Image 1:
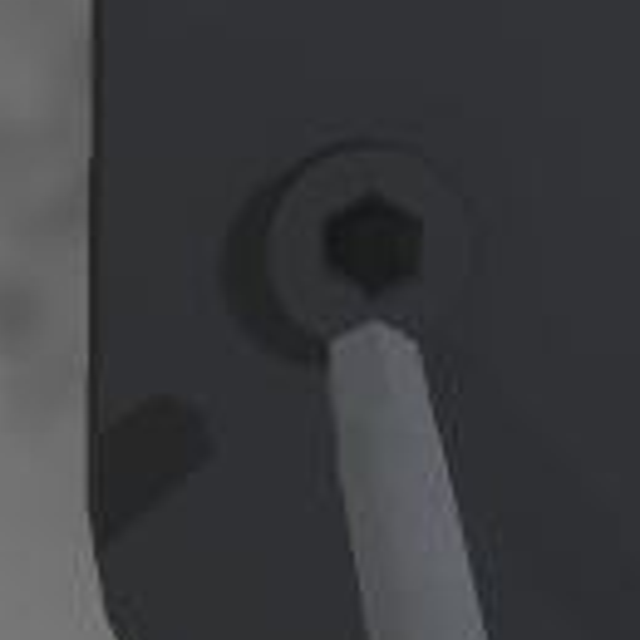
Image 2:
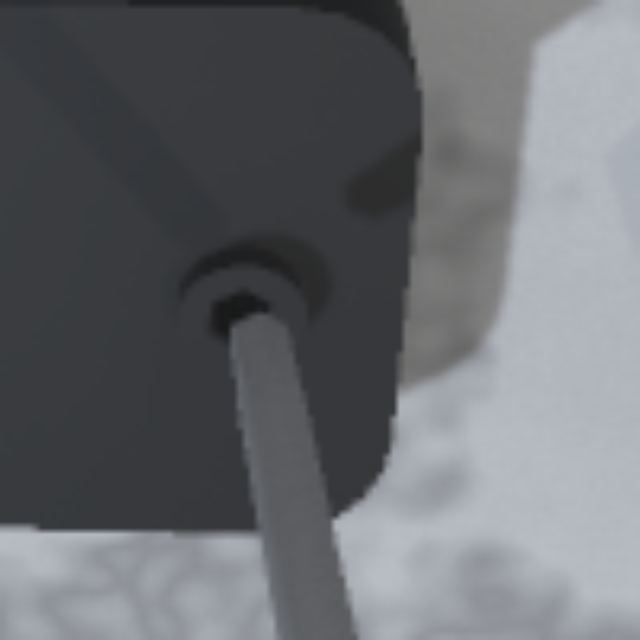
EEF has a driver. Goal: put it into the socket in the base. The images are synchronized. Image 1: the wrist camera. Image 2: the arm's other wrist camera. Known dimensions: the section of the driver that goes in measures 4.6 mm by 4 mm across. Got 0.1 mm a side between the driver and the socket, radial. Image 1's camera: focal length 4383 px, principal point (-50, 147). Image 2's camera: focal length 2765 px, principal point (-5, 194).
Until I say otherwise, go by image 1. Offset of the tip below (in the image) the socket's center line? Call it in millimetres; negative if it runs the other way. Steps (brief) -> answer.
Tip at (371, 363), socket at (369, 249)
Gap along the axis ≈ 7.9 mm
Pushed straight in, it lands at (353, 328)
Its miss has a component of 78.2 px down in the image
Scale that way ≈ 20.69 px/mm
Offset = 78.2 / 20.69 = 3.8 mm
Answer: +3.8
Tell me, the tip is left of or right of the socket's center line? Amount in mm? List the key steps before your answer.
Tip at (371, 363), socket at (369, 249)
Gap along the axis ≈ 7.9 mm
Pushed straight in, it lands at (353, 328)
Its miss has a component of 14.7 px left
Scale that way ≈ 21.05 px/mm
Offset = 14.7 / 21.05 = 0.7 mm
Answer: 0.7 mm left
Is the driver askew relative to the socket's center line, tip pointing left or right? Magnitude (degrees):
1° right
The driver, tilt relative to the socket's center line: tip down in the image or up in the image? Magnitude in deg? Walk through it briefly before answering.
Tip at (371, 363)
20 mm back along its center line: (410, 557)
If it were straight, that would be at (425, 466)
The difference has a component of 93.0 px down in the image
At about 23.53 px/mm, that's 93.0 / 23.53 = 4.0 mm
Its rear end leans asin(4.0 / 20) = 12° that way, so its tip points up in the image
Answer: 12° up
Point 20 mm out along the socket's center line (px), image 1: (420, 337)
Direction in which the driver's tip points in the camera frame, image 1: [0.01, -0.36, 0.93]
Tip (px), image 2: (258, 338)
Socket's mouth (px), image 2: (242, 319)
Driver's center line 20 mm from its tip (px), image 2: (282, 461)
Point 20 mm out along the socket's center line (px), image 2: (254, 483)
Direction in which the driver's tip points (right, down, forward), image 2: [0.01, -0.36, 0.93]
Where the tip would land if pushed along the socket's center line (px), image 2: (253, 278)
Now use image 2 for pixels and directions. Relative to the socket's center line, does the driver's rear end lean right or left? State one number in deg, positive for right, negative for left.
+3
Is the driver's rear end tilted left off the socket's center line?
No
